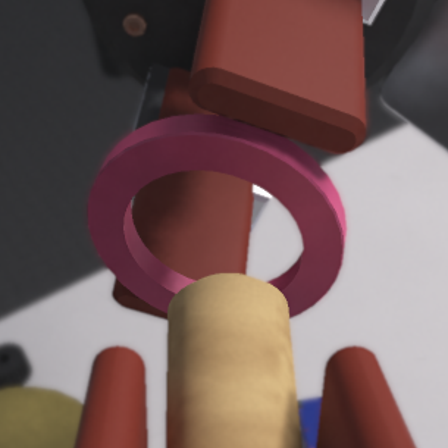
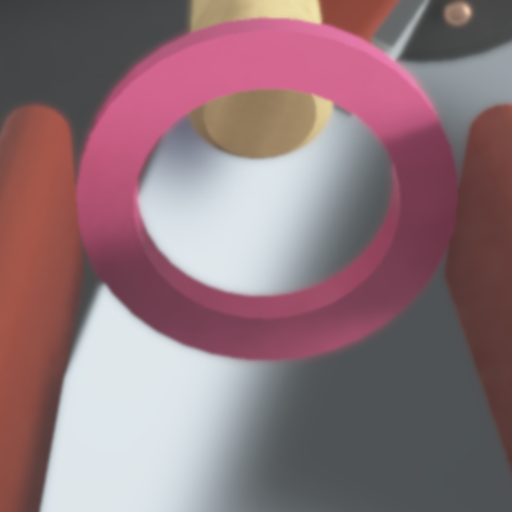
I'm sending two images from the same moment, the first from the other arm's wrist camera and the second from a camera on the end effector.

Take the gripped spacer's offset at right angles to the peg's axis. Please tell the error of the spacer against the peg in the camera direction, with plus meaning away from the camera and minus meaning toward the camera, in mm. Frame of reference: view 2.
+2.3 mm
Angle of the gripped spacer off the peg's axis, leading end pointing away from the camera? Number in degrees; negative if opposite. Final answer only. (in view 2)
13
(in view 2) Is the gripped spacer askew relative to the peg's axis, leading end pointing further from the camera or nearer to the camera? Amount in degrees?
further, 13 deg
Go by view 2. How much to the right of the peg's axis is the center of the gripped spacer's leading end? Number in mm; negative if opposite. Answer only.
0.1
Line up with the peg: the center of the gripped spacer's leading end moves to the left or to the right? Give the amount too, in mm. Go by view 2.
left, 0.1 mm
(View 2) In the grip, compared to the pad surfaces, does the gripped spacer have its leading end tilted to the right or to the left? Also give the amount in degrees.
right, 1 deg
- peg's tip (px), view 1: [227, 301]
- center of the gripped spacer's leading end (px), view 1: [211, 244]
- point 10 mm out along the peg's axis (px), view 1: [225, 248]
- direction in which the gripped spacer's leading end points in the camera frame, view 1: [-0.22, 0.76, -0.61]
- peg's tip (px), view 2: [260, 115]
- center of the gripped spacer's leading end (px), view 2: [264, 190]
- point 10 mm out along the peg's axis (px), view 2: [263, 174]
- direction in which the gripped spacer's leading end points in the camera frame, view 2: [0.00, -0.41, 0.91]
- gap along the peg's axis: 10.0 mm
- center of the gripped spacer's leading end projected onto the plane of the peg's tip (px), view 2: [261, 130]
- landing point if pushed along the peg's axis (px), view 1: [212, 297]
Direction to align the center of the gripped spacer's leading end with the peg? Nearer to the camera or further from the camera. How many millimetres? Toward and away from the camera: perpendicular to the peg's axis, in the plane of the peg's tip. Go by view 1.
further, 1.0 mm
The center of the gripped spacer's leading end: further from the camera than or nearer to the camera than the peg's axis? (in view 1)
nearer
